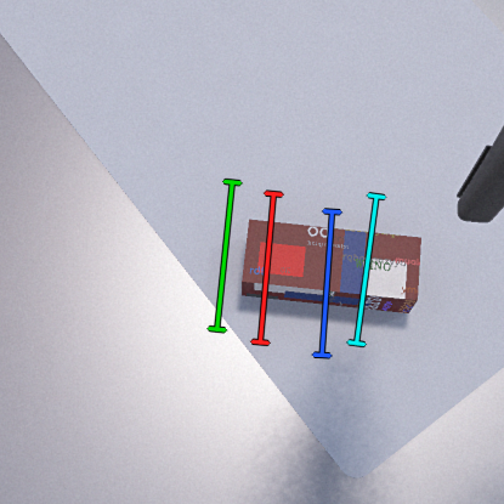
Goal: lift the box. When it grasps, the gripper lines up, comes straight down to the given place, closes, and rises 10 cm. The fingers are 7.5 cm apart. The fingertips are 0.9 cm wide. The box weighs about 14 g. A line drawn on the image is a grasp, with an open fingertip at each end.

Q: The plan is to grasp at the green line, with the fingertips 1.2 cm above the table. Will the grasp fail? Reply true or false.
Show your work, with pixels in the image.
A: Open fingertips: (217, 329) and (232, 182)
Way in: clear.
Between the pads: nothing. They close 0.5 cm to the side of it.
Answer: true
